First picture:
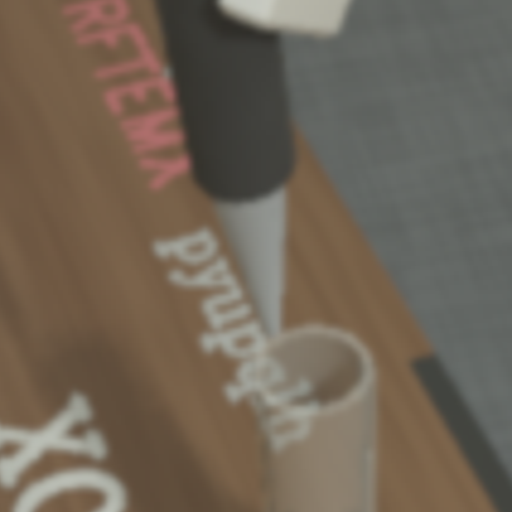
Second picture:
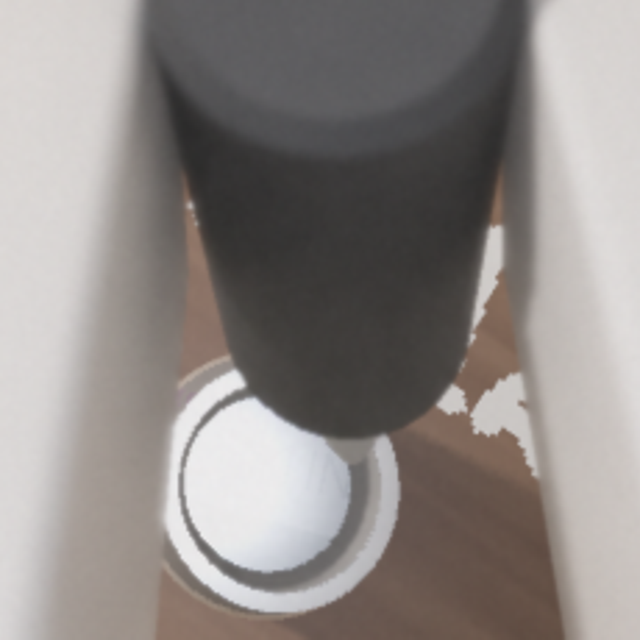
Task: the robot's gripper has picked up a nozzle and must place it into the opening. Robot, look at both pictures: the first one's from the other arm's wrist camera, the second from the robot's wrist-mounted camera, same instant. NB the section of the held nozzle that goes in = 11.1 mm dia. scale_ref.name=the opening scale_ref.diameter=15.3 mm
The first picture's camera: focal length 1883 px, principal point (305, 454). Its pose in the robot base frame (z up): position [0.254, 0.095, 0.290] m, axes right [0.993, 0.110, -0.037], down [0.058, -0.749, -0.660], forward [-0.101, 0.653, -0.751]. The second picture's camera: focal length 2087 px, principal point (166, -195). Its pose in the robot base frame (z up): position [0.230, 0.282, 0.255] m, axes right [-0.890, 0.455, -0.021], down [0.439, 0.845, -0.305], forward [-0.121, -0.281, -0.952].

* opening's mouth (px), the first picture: (312, 369)
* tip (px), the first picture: (272, 331)
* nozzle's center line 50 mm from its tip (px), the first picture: (232, 99)
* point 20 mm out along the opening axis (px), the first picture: (307, 269)
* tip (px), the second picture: (351, 448)
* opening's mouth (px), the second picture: (279, 485)
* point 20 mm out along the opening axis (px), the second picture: (288, 486)
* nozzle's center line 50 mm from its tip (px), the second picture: (344, 254)
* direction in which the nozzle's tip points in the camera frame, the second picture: [0.09, 0.47, 0.88]
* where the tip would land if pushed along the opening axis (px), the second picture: (345, 450)
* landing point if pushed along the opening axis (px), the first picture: (274, 367)

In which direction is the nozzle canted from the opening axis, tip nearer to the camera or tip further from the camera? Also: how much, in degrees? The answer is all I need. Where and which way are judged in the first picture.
further, 10.5 degrees

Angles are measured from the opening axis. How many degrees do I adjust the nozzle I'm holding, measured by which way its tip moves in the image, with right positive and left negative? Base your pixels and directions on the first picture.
-3.1°

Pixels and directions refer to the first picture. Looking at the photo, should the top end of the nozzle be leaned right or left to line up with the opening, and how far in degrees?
Right, 3.1°

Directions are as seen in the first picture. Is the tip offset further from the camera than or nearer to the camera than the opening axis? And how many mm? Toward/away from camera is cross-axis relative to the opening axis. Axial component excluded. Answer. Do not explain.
further, 0.9 mm

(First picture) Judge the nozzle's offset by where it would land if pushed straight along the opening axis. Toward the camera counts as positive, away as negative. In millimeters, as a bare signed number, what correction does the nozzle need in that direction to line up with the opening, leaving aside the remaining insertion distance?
0.9

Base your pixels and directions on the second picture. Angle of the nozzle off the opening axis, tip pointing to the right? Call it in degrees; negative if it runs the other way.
3.7
